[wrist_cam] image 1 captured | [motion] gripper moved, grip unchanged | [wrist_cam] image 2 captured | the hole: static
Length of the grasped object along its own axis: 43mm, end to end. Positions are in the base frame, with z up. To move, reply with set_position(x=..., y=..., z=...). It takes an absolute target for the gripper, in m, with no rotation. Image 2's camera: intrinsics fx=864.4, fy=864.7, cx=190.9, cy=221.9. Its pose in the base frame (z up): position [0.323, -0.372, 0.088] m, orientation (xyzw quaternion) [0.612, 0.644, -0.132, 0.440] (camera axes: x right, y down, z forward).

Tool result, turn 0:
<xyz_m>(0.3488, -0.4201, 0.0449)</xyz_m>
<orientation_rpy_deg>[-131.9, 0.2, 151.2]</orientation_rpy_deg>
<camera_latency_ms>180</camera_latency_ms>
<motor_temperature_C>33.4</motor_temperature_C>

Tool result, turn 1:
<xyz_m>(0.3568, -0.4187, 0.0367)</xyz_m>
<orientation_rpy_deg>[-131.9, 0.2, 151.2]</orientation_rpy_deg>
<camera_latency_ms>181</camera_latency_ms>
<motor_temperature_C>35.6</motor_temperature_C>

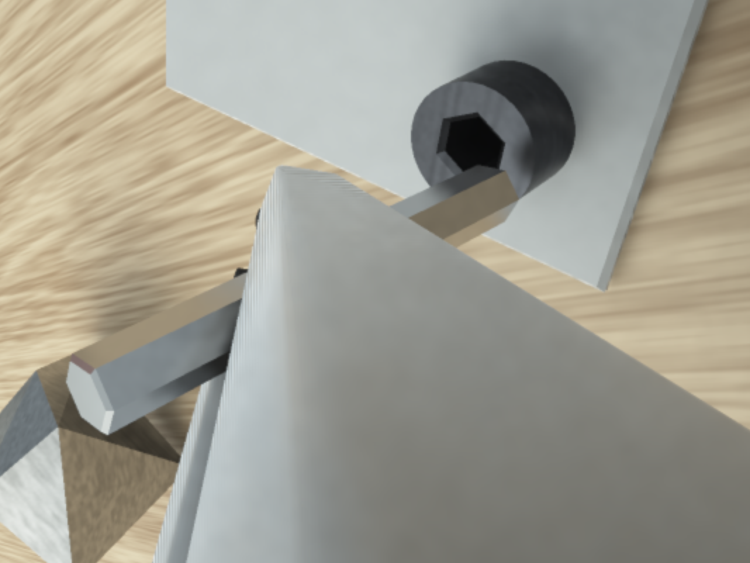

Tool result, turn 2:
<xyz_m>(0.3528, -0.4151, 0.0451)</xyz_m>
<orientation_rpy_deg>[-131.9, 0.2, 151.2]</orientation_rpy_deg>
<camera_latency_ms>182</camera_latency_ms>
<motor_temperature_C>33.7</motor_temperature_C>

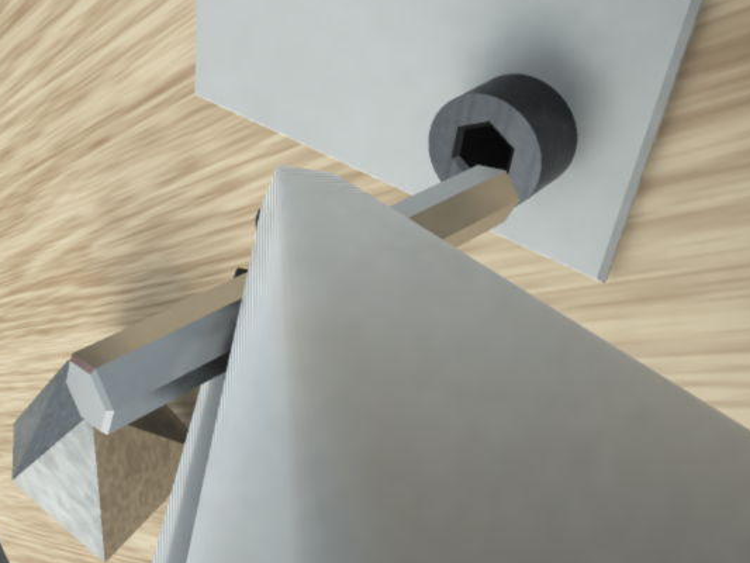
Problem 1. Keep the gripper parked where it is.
set_position(x=0.3528, y=-0.4151, z=0.0451)
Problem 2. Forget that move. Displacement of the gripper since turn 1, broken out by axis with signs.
(-0.0040, 0.0036, 0.0084)
